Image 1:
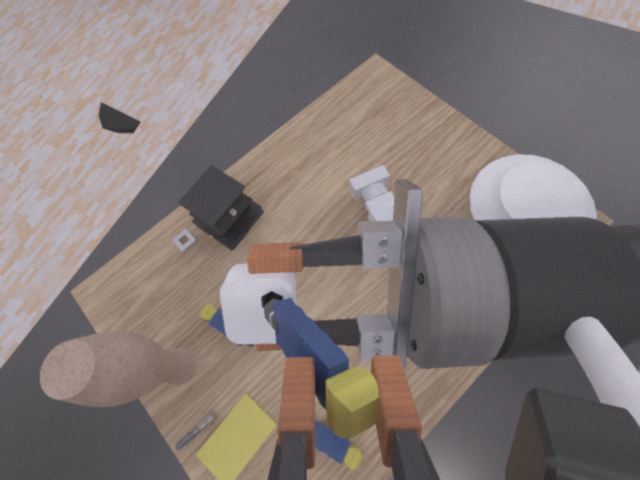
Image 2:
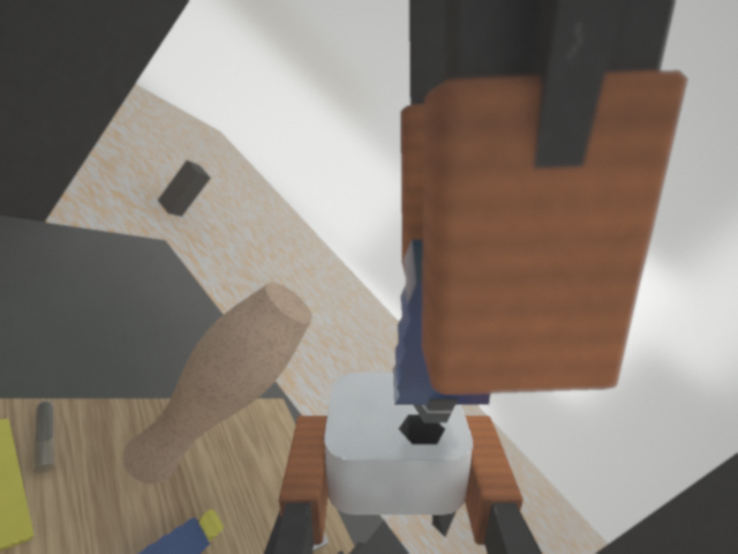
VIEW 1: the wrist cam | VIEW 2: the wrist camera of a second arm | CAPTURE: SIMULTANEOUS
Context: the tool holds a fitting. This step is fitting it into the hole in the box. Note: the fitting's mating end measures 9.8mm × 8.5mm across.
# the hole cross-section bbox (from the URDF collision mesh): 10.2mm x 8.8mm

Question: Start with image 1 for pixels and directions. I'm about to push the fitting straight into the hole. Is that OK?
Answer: No. Tilt the fitting's back end 29° left and 8° away from the camera, pivoting on its tip. Shift the fitting 1.0 mm left and 2.2 mm away from the camera. Then guide it straight in.
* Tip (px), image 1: x=273, y=308
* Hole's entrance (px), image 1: x=272, y=301
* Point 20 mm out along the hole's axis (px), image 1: x=266, y=330
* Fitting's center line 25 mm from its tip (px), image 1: x=302, y=342
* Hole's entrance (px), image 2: x=421, y=428
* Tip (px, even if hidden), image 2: x=433, y=404
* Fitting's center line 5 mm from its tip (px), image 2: x=436, y=395
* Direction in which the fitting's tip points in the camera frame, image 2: [0.00, 0.63, 0.78]
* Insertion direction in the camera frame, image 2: [0.00, 0.93, 0.36]
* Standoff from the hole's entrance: 8.3 mm
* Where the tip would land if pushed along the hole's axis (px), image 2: x=431, y=433
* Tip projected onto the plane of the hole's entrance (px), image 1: x=275, y=297
